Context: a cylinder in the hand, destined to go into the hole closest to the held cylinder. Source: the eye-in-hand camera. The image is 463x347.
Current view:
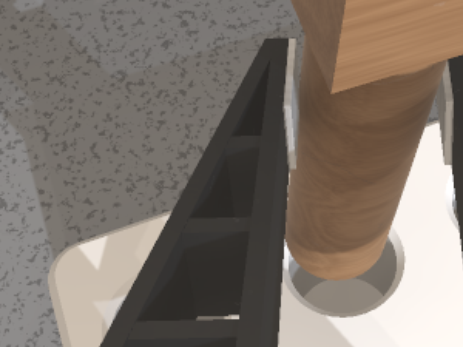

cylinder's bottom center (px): (335, 231)
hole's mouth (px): (342, 258)
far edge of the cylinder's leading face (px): (334, 184)
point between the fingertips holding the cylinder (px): (367, 66)
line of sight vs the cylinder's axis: 22.1°
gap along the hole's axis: 11.3 mm
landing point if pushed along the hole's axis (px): (336, 262)
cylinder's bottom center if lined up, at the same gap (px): (341, 227)

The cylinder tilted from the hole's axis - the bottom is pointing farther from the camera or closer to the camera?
farther

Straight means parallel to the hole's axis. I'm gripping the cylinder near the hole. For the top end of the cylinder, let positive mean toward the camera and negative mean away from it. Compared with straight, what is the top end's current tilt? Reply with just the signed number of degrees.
6.7

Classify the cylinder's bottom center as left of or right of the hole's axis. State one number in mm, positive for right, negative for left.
-1.1

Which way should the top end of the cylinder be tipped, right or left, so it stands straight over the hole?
It should be tipped left.

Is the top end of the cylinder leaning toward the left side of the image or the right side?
Right side

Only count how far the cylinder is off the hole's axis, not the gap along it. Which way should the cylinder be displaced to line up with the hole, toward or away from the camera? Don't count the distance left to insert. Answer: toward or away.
away

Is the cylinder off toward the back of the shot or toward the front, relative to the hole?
Toward the front
